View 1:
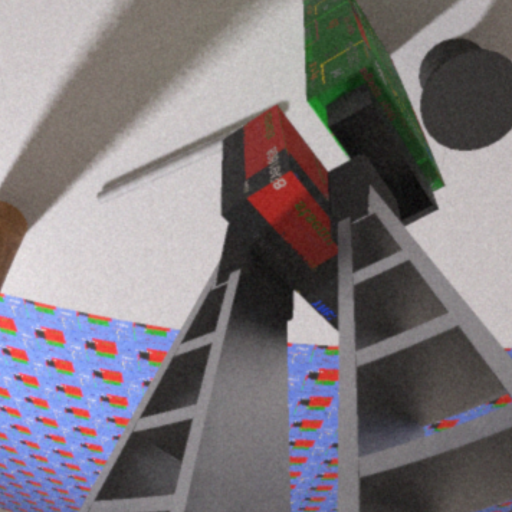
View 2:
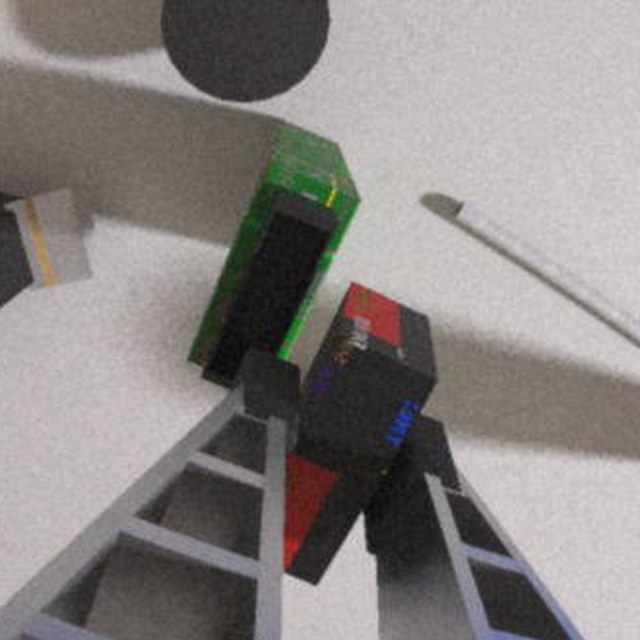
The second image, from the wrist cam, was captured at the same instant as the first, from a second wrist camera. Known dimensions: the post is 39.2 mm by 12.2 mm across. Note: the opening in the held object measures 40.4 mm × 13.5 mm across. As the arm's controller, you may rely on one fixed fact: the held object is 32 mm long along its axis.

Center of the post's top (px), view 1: [387, 171]
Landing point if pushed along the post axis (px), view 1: [298, 179]
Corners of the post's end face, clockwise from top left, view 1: [328, 127], [371, 103], [439, 209], [400, 228]
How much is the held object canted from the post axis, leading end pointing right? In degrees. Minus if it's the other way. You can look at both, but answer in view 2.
+7
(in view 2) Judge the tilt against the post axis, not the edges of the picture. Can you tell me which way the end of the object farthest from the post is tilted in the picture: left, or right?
Left
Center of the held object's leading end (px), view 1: [298, 182]
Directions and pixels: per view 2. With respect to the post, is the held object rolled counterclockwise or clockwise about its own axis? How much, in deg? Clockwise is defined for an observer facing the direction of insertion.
0°
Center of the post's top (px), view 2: [266, 304]
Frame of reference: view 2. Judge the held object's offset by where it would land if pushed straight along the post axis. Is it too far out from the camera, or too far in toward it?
Too far out from the camera, 17.9 mm.
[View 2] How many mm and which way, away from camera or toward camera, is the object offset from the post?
17.9 mm away from the camera.
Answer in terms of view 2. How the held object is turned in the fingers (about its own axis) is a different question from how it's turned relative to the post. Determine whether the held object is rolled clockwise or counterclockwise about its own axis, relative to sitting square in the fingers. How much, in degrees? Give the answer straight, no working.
0°
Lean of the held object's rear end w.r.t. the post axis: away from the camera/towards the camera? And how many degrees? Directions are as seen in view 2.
3° towards
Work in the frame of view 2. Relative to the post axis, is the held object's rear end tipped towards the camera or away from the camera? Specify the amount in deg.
3° towards
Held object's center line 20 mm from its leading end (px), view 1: [309, 229]
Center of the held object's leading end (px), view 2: [341, 393]
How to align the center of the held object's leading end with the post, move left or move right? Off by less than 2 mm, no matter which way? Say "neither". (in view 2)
Left
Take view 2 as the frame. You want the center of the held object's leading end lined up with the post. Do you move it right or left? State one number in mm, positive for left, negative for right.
+14.5
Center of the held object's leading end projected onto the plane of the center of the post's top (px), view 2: [341, 390]
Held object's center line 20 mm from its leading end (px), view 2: [333, 439]
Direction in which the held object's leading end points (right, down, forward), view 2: [0.11, -0.32, 0.94]
